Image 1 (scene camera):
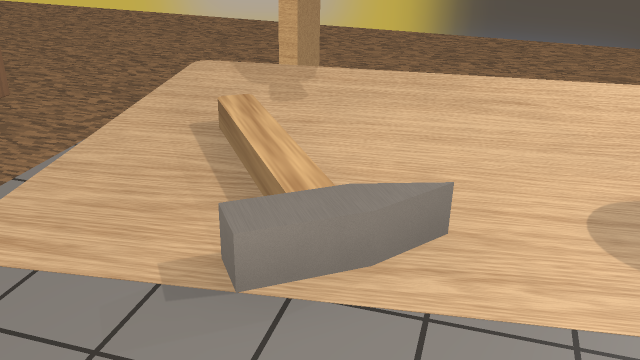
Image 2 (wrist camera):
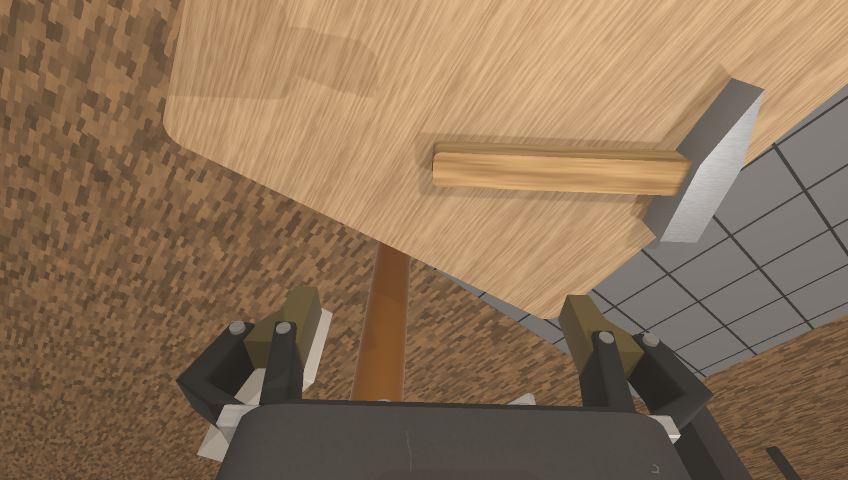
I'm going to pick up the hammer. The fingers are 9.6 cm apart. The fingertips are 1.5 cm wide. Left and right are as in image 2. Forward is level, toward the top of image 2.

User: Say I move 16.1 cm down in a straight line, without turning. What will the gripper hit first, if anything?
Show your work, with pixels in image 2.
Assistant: Path of the gripper's tip: (441, 304) to (434, 146)
Height above the table: 15.6 cm to -0.5 cm
After 13.6 cm, a finger hits the hammer at (514, 173).
Answer: The hammer
